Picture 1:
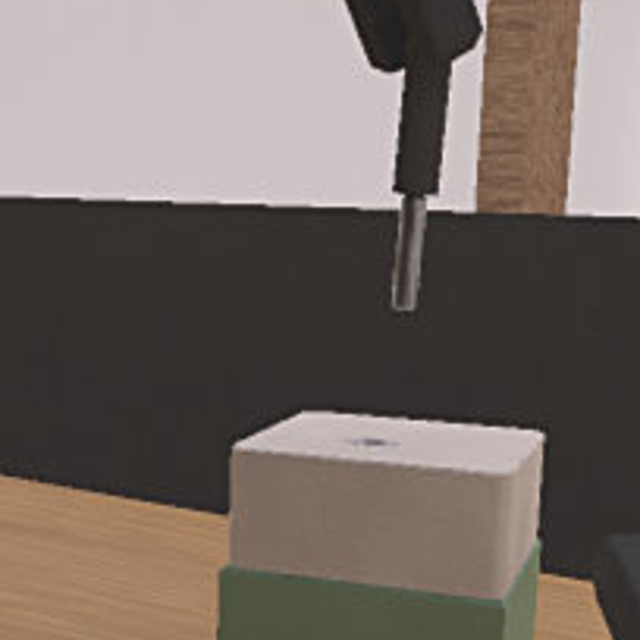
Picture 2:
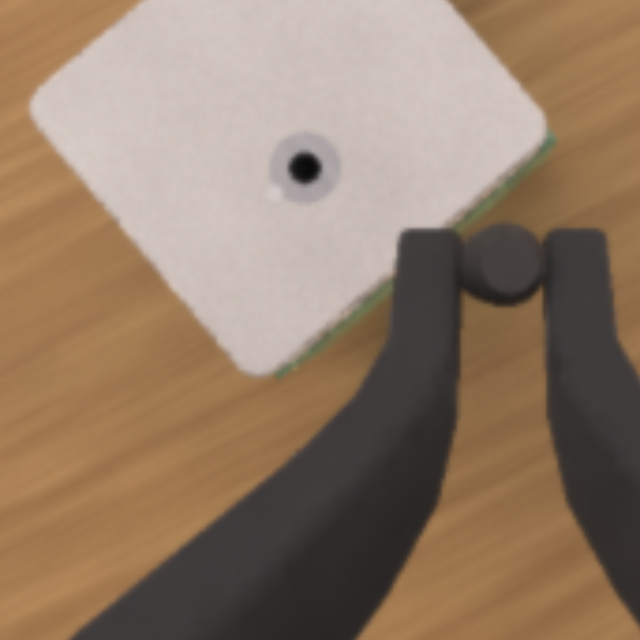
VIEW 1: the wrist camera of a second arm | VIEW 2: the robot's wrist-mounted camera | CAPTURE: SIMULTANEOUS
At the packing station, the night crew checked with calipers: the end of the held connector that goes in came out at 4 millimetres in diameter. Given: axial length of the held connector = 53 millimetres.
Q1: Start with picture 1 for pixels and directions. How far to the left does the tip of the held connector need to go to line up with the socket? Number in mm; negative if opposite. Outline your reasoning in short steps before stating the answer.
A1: Tip at (403, 309), socket at (374, 442)
Gap along the axis ≈ 26.3 mm
Pushed straight in, it lands at (394, 471)
Its miss has a component of 21.6 px to the right
Scale that way ≈ 5.82 px/mm
Offset = 21.6 / 5.82 = 3.7 mm
=> 3.7

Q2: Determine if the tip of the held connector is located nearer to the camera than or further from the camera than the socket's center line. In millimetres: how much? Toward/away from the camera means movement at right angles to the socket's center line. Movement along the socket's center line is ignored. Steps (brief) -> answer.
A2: Tip at (403, 309), socket at (374, 442)
Gap along the axis ≈ 26.3 mm
Pushed straight in, it lands at (394, 471)
Its miss has a component of 27.3 px nearer to the camera
Scale that way ≈ 1.08 px/mm
Offset = 27.3 / 1.08 = 25.3 mm
=> 25.3 mm nearer

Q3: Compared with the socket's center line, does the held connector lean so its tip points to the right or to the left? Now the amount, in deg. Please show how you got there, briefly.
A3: Tip at (403, 309)
30 mm back along its center line: (423, 116)
If it were straight, that would be at (413, 115)
The difference has a component of 10.0 px to the right
At about 6.5 px/mm, that's 10.0 / 6.5 = 1.5 mm
Its back end leans asin(1.5 / 30) = 3° that way, so its tip points to the left
=> 3° left

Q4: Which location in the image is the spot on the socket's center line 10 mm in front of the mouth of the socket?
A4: (377, 388)

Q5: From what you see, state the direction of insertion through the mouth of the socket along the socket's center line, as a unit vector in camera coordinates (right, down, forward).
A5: [-0.03, 0.98, 0.17]

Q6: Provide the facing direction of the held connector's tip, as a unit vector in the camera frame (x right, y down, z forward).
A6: [-0.08, 0.97, 0.21]

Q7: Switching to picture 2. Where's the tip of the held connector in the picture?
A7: (481, 267)

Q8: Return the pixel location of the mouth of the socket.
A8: (305, 167)

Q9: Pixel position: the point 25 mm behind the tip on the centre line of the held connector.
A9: (492, 266)

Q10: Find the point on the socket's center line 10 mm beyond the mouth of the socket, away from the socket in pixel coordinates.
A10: (295, 164)

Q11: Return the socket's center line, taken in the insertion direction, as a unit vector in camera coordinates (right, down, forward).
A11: [0.00, 0.08, 1.00]

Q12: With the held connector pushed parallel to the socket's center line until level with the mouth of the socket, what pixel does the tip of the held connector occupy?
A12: (483, 263)

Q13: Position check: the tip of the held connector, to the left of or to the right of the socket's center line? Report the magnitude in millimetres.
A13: 22.5 mm right
